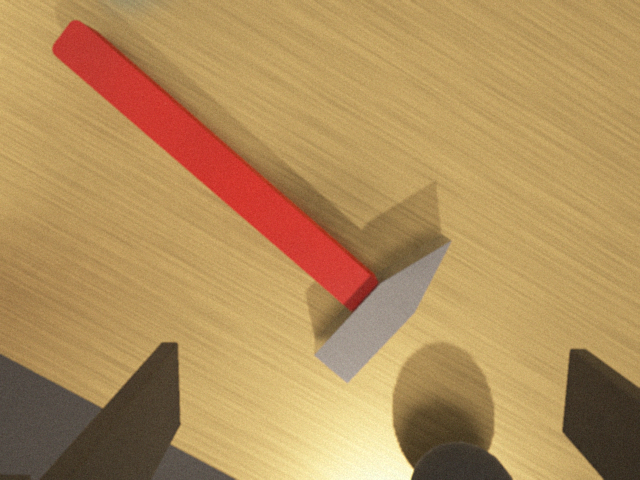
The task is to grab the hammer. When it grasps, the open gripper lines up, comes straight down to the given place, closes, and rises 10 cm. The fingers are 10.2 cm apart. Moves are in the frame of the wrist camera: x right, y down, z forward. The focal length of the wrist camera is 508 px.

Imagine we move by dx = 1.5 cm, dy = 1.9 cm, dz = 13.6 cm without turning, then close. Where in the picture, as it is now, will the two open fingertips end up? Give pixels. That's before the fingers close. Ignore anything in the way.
(277, 346) and (469, 349)

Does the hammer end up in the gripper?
Yes.

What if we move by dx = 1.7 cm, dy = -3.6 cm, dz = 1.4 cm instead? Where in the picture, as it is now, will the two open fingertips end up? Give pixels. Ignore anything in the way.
(252, 246) and (600, 251)

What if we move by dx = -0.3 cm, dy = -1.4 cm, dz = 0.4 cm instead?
(174, 327) and (547, 333)
